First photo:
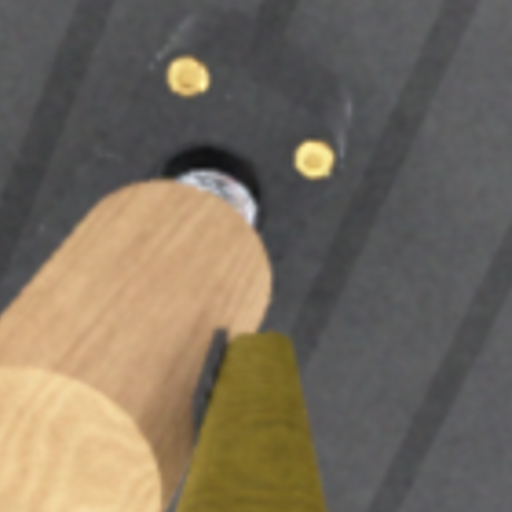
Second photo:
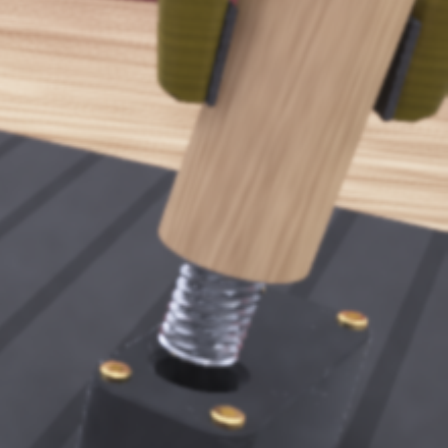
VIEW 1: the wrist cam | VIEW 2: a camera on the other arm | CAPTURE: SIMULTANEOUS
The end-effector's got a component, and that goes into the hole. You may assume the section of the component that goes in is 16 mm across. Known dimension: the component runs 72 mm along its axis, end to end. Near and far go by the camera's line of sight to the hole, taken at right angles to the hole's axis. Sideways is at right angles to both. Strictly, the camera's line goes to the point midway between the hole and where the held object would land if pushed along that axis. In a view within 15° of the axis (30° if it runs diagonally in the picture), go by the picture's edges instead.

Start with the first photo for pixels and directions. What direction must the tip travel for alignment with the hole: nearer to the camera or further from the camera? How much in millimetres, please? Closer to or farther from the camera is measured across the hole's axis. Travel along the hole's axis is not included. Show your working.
The first photo: tip at [209, 216], hole at [205, 200]
The second photo: tip at [196, 348], hole at [199, 368]
Let g be the gap along the axis, d the offset away from the first photo's camera, and s the offset to the right in the first photo
s ≈ 1.5 mm
In the first photo it looks 2.2 mm out along the axis: 0.4 g + 0.92 d - 0.01 s = 2.2
In the second photo it looks 3.7 mm out along the axis: 0.9 g + 0.43 d + 0.06 s = 3.7
Solving: g = 3.6 mm, d = 0.8 mm
Final answer: 0.8 mm nearer

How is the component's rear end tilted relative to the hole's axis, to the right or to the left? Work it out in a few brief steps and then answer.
Tip at [209, 216]
50 mm back along its center line: [103, 377]
If it were straight, that would be at [142, 379]
The difference has a component of 37.6 px to the left
At about 8.48 px/mm, that's 37.6 / 8.48 = 4.4 mm
Its rear end leans asin(4.4 / 50) = 5° that way, so its tip points to the right
Final answer: left
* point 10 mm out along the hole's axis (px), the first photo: [195, 224]
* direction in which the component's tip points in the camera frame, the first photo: [0.04, -0.27, 0.96]
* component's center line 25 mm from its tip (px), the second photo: [239, 232]
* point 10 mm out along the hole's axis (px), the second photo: [210, 323]
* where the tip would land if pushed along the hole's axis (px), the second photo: [192, 364]
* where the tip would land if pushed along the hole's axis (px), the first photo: [212, 208]
